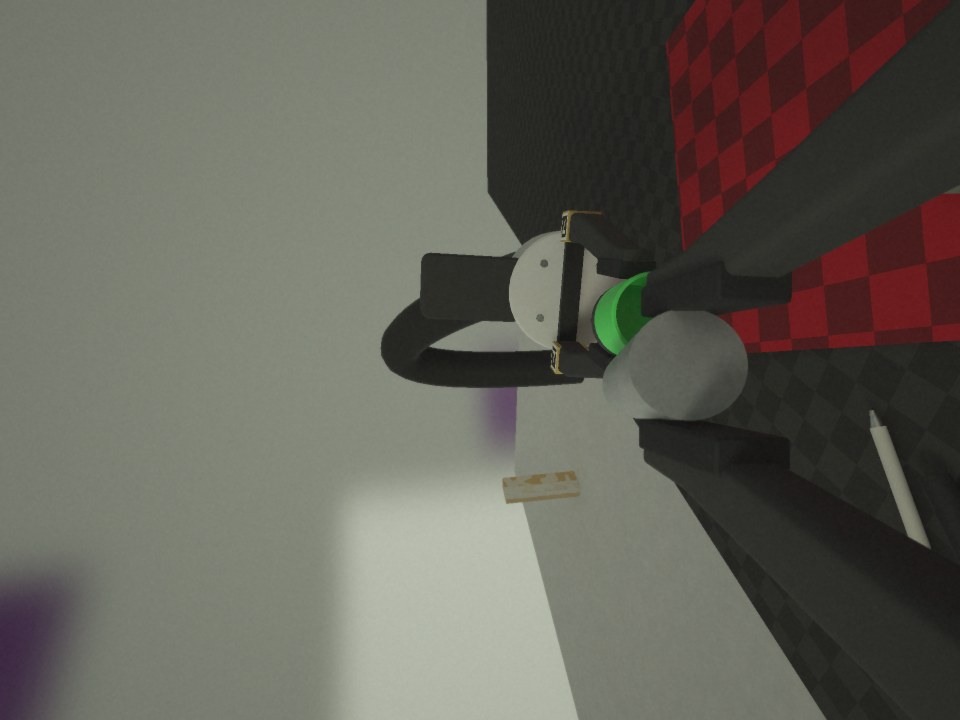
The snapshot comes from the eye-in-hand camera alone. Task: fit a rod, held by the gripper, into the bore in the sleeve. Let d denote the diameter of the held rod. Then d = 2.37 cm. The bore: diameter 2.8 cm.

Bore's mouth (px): (654, 314)
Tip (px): (637, 384)
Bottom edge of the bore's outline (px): (658, 353)
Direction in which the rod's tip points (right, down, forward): [0.17, 0.11, 0.98]
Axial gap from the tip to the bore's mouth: 3.1 mm
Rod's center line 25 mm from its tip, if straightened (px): (668, 387)
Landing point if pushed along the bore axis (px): (633, 384)

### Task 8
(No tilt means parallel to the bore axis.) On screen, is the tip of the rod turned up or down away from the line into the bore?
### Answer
down

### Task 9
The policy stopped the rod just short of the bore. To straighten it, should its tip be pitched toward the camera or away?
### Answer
Its tip should be pitched toward the camera.

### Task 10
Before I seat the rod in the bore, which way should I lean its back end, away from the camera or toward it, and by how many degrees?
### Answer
Away from the camera, by 11.6 degrees.

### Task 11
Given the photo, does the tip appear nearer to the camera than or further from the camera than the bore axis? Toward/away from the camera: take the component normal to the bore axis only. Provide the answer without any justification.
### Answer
Nearer

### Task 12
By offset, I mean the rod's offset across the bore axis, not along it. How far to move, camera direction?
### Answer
9.7 mm away from the camera.
